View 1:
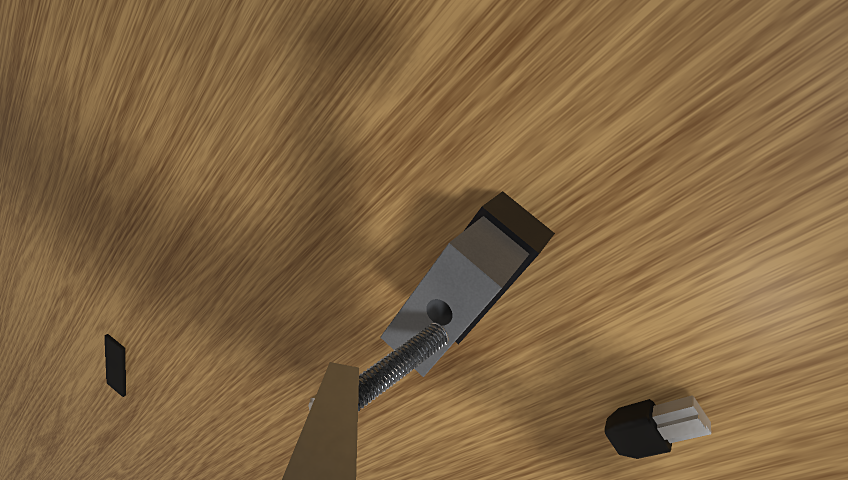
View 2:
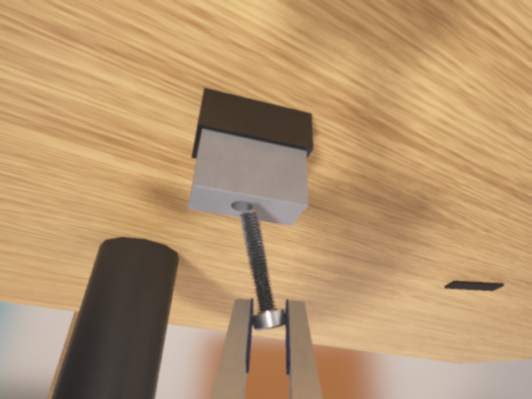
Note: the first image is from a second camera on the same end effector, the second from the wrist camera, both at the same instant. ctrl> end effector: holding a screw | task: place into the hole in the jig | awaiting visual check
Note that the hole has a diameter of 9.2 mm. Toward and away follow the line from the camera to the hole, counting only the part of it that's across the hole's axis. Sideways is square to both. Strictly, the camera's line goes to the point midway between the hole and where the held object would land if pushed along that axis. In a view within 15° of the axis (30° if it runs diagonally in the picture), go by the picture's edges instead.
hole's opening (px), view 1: [439, 312]
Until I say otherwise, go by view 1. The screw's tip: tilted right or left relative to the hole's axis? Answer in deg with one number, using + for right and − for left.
9
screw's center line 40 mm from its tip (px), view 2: [268, 316]
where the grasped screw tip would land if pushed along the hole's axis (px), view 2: [249, 202]
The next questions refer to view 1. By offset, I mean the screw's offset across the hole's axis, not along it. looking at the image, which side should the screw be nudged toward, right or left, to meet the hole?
left
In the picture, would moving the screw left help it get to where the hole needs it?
Yes
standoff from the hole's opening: 5.0 mm
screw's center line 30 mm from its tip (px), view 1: [363, 389]
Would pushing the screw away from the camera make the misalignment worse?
Yes
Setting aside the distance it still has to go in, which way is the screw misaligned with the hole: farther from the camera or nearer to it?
Farther
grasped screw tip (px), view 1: [439, 333]
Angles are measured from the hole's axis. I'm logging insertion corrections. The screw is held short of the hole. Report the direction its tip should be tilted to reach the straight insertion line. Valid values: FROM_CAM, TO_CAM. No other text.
FROM_CAM
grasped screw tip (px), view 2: [248, 212]
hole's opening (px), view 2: [242, 206]
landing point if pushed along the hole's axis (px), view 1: [446, 325]
